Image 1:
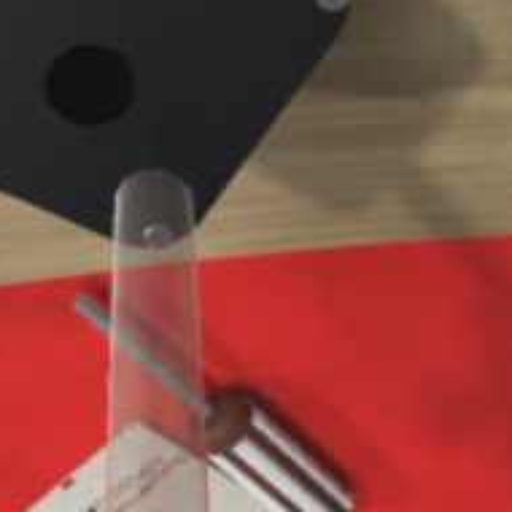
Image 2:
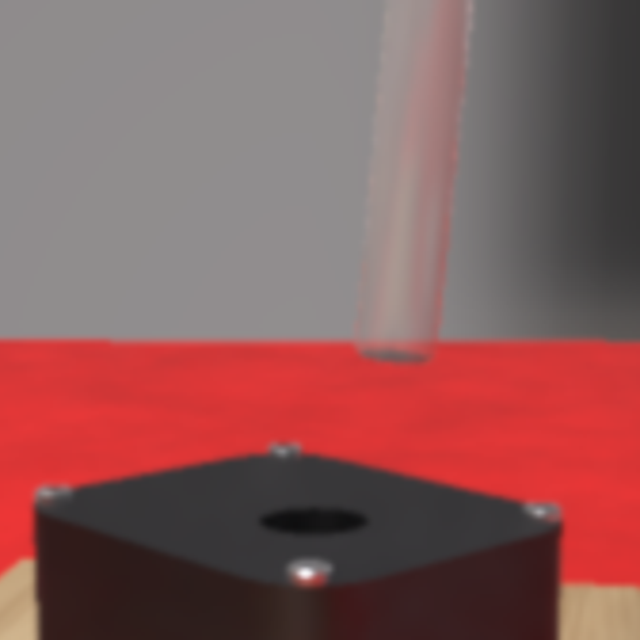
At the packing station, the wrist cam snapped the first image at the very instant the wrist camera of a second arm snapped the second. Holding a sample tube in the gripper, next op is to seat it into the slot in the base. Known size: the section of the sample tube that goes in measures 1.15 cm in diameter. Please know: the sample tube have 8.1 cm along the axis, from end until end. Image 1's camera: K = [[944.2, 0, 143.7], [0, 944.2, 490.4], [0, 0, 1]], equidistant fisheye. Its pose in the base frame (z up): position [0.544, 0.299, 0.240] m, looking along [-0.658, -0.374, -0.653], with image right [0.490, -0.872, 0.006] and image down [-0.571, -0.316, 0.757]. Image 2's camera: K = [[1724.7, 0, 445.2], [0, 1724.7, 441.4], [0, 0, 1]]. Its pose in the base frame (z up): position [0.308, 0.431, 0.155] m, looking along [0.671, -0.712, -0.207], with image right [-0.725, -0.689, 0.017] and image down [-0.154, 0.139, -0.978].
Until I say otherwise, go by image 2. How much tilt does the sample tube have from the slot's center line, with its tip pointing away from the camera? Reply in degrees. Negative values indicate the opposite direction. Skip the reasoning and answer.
+2

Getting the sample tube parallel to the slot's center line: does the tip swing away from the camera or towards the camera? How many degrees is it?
2 degrees towards

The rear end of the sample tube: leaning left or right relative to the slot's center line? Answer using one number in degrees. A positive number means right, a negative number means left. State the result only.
+5

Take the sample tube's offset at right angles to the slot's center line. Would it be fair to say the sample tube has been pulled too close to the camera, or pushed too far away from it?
pushed

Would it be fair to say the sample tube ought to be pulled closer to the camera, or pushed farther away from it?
pulled
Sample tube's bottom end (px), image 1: [153, 196]
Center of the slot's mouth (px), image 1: [90, 86]
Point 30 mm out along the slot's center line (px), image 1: [81, 174]
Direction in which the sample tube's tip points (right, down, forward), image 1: [0.00, -0.81, 0.58]
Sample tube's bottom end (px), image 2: [394, 356]
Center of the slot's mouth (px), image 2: [314, 520]
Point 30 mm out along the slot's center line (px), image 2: [314, 307]
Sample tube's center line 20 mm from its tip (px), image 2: [408, 215]
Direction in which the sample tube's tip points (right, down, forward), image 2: [-0.10, 0.97, 0.23]
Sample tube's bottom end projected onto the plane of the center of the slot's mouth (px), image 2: [393, 508]
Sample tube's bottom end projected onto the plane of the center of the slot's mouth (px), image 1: [152, 130]
